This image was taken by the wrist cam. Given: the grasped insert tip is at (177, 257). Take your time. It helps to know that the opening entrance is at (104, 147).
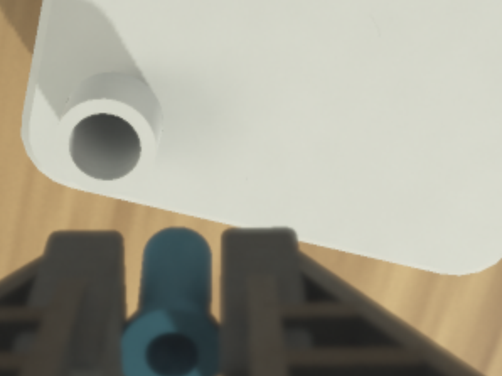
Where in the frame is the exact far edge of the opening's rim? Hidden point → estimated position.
(97, 179)
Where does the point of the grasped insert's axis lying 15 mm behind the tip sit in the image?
(173, 334)
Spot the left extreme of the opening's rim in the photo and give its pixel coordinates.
(69, 138)
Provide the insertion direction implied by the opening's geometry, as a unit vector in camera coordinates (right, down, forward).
[0.08, -0.45, 0.89]
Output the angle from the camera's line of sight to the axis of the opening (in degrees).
25 degrees
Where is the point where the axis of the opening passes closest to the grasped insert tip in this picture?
(54, 304)
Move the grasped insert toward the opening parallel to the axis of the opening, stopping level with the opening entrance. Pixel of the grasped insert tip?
(204, 106)
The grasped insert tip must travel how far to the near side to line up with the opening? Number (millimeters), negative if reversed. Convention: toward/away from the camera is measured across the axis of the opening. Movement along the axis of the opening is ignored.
-8.7
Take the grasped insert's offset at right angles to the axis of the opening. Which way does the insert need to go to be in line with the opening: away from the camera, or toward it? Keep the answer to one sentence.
It needs to go away from the camera.
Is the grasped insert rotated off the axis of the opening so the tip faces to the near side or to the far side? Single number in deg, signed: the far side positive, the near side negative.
+1
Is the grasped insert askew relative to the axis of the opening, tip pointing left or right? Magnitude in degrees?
Left, 3 degrees
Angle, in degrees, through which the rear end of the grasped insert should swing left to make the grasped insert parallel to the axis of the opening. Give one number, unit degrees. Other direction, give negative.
+3
